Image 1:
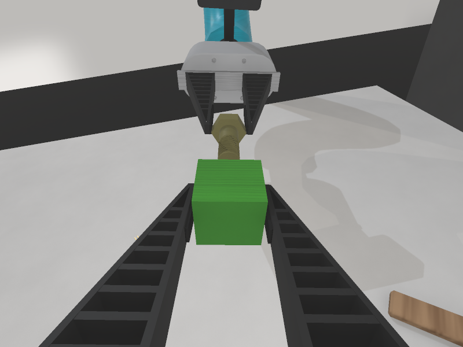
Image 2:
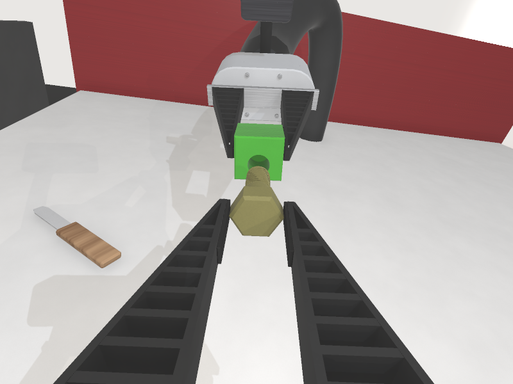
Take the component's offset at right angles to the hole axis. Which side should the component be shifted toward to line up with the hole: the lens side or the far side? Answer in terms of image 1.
the far side

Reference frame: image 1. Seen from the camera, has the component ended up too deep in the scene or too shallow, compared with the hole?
Too shallow

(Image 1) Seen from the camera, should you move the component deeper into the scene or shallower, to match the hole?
Deeper
